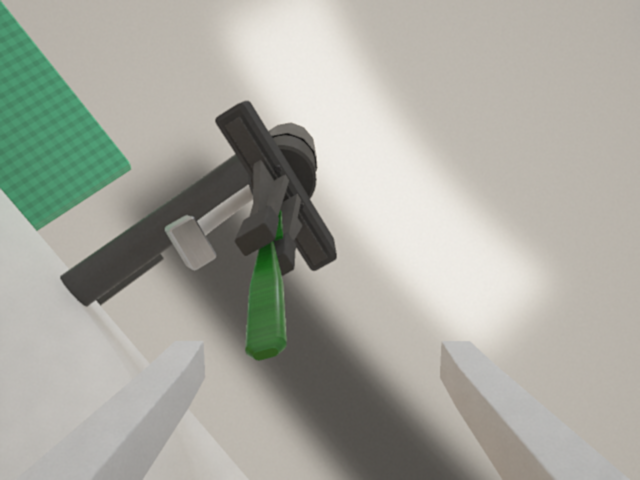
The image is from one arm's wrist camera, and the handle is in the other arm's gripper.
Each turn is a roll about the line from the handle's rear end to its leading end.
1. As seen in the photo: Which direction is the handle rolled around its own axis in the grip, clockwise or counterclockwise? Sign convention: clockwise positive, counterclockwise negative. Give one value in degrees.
15
